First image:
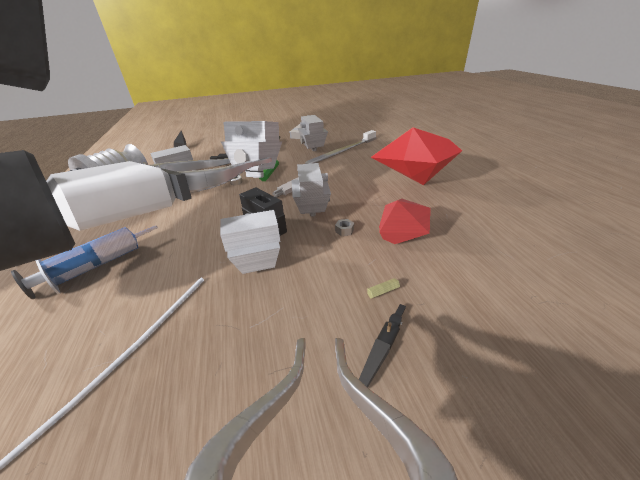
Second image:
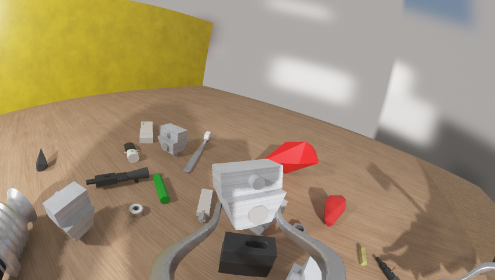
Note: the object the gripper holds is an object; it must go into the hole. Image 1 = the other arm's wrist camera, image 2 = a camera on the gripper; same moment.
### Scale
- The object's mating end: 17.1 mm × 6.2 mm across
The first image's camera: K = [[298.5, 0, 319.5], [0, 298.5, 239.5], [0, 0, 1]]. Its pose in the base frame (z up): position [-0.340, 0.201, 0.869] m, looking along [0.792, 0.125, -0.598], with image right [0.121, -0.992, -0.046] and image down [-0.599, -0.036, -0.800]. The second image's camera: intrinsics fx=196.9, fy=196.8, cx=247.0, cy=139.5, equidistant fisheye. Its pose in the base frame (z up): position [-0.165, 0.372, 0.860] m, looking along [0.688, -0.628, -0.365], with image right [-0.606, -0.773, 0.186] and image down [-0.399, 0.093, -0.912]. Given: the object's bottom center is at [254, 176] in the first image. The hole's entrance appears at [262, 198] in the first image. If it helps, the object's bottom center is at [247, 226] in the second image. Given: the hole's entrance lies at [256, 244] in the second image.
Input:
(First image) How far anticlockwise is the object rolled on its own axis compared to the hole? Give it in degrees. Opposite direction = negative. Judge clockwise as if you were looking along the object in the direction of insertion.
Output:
22
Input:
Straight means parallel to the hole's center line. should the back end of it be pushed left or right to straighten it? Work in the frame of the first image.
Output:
left
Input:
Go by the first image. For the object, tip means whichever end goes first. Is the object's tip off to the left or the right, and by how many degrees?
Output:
The left, 7°
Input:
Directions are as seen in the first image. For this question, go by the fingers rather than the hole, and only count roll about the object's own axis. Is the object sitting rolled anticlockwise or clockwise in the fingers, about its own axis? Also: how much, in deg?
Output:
anticlockwise, 23 degrees
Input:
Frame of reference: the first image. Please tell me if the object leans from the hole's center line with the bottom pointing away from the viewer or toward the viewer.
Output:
toward
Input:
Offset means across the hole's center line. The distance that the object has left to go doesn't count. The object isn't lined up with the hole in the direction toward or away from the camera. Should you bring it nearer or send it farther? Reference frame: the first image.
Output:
Nearer
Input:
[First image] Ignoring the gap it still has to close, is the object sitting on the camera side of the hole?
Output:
No
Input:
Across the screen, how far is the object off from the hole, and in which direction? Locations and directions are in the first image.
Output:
4 mm to the left
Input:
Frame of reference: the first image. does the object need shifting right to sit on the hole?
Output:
yes
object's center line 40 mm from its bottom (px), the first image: [251, 129]
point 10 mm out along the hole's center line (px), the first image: [261, 188]
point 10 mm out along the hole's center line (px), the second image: [259, 236]
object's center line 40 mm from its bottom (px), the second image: [247, 174]
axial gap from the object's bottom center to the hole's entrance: 17 mm
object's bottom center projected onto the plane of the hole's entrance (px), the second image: [243, 240]
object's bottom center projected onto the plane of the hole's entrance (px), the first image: [258, 194]
